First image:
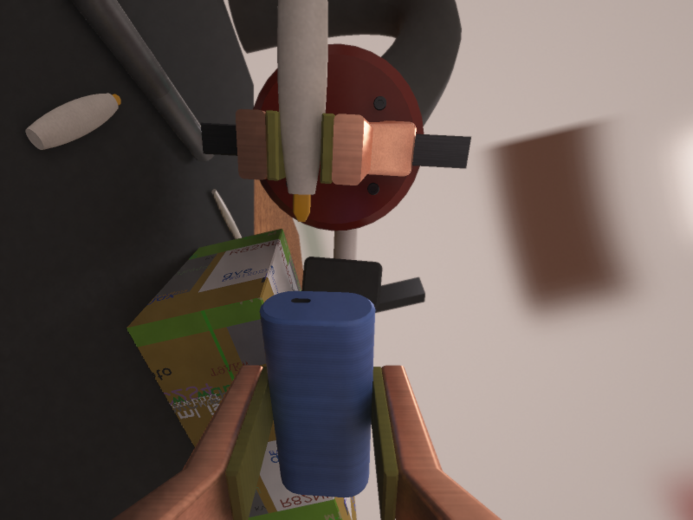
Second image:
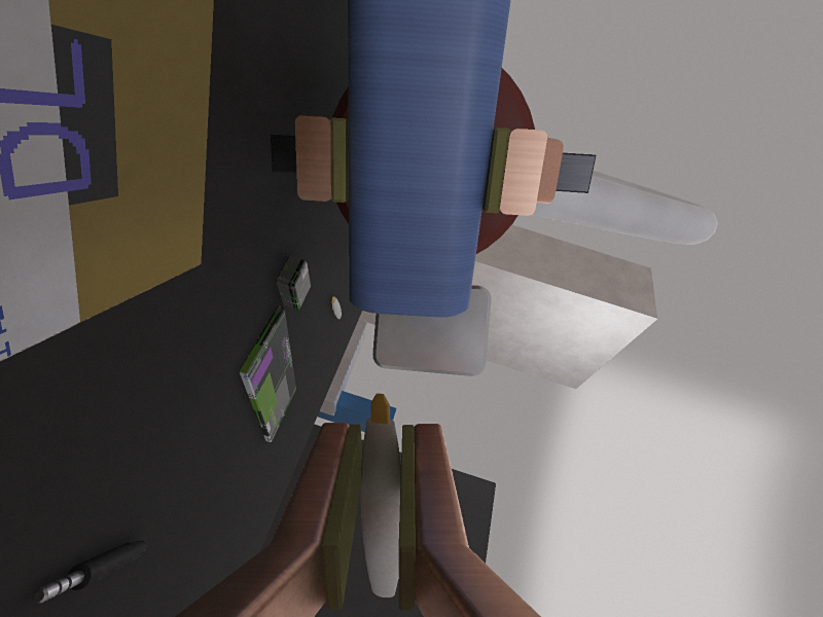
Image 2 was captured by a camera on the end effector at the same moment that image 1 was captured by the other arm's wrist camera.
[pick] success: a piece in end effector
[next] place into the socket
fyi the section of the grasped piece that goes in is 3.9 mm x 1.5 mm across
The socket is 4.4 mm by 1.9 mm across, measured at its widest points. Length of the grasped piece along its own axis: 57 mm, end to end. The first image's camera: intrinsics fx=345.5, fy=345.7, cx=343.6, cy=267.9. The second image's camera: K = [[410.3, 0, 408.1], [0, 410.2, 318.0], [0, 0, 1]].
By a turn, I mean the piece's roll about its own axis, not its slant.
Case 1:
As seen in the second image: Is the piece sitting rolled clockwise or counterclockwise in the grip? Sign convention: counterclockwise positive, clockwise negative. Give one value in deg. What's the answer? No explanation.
-12
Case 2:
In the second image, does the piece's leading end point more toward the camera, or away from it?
Toward
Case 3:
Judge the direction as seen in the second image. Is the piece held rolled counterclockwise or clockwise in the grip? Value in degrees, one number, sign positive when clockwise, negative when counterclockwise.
12
